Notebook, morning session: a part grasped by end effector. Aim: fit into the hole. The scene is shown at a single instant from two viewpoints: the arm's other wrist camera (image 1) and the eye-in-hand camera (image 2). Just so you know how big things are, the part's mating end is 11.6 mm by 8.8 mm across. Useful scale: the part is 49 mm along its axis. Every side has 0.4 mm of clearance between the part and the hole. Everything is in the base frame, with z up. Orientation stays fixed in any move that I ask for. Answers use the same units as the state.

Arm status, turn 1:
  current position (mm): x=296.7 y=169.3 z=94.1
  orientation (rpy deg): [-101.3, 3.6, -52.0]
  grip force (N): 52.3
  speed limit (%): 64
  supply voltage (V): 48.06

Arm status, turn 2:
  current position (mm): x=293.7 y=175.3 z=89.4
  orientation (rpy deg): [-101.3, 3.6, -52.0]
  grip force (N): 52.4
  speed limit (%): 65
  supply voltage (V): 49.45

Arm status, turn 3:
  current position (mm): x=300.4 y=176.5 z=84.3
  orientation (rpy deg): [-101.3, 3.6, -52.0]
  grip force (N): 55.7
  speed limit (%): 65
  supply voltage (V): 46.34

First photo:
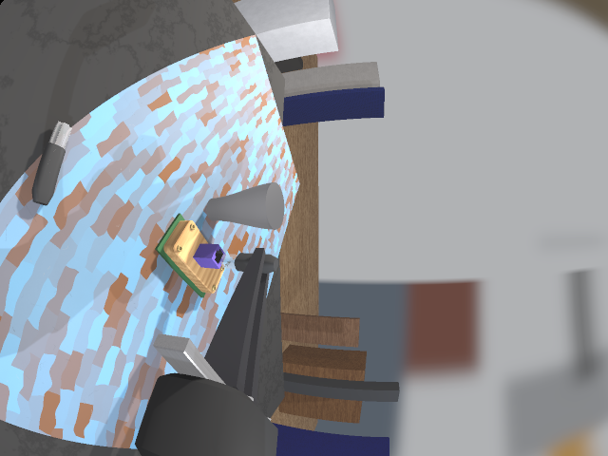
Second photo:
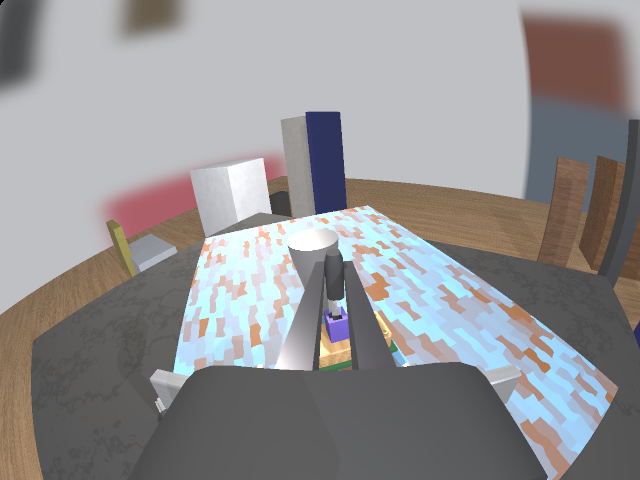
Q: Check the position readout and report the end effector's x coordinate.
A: 300.4

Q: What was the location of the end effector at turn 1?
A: x=296.7 y=169.3 z=94.1

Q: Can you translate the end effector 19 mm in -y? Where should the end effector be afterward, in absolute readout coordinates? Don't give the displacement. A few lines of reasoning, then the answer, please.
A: Now at x=300.4 y=176.5 z=84.3
Move by x=0.0 y=-19.0 z=0.0
x: 300.4 + 0.0 = 300.4
y: 176.5 - 19.0 = 157.5
z: 84.3 + 0.0 = 84.3
Final answer: x=300.4 y=157.5 z=84.3
